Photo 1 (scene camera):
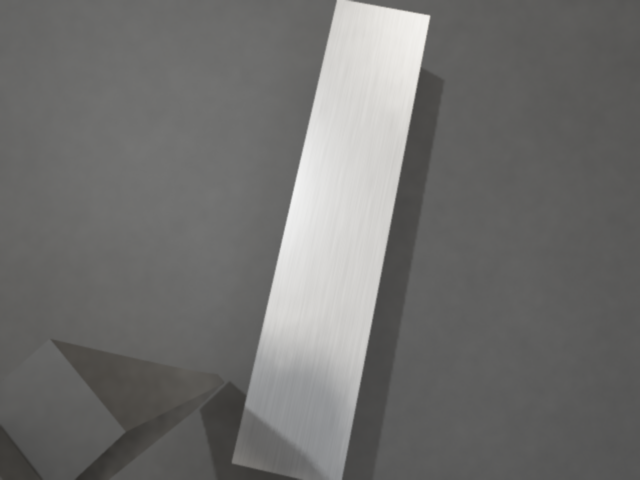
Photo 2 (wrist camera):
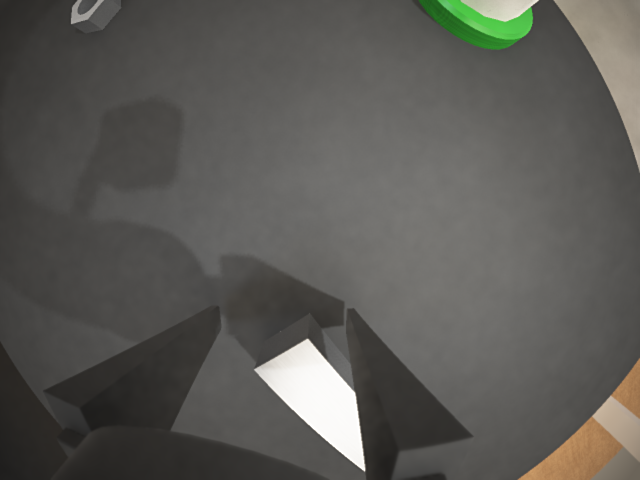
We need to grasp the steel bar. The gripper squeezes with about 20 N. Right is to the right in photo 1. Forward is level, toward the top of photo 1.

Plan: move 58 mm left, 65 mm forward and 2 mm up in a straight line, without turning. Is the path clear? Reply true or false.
false
